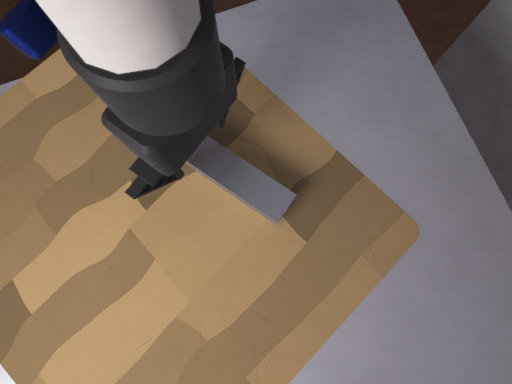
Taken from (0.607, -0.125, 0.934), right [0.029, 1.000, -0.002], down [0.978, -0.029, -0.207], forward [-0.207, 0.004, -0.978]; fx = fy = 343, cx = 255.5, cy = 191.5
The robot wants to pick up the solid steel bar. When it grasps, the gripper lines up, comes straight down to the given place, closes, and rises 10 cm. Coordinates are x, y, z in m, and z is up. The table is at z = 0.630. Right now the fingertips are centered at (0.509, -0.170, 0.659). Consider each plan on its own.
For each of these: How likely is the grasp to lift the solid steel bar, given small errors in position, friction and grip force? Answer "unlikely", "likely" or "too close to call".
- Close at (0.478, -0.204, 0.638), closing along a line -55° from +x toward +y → unlikely
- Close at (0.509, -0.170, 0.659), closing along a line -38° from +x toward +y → unlikely
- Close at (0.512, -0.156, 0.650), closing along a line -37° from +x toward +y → too close to call
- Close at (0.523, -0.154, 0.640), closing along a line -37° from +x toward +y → likely
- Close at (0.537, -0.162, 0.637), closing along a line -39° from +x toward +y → unlikely
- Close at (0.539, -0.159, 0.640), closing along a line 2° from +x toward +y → unlikely
